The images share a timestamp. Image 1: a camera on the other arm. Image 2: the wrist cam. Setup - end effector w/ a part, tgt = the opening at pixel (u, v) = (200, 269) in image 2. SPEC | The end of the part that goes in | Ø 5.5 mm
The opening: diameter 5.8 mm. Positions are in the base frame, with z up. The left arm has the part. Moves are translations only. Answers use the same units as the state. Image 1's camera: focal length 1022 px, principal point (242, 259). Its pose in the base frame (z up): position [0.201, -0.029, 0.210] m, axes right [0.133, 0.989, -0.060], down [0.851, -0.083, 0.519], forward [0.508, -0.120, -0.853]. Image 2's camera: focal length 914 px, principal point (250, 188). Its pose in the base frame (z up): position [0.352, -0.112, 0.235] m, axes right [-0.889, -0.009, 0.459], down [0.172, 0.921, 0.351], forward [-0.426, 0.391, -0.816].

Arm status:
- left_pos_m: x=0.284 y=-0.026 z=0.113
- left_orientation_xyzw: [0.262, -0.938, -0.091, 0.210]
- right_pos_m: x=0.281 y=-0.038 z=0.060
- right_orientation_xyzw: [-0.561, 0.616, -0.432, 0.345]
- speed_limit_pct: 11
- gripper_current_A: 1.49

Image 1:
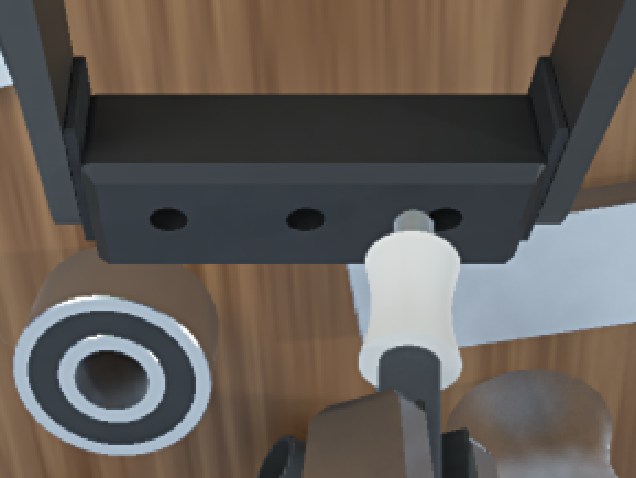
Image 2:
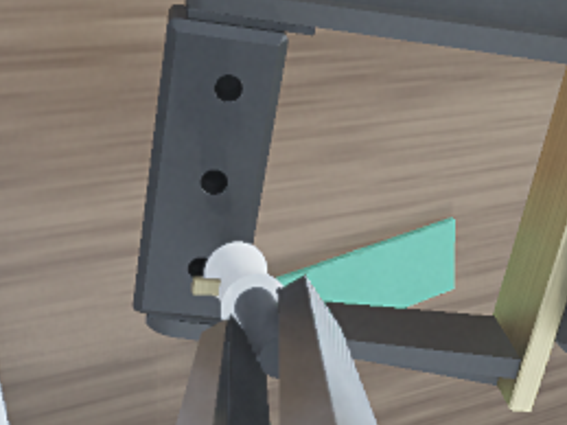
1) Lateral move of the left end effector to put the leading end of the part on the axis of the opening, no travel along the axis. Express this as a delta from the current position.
x=0.005 y=0.005 z=-0.002

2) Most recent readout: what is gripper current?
1.49 A
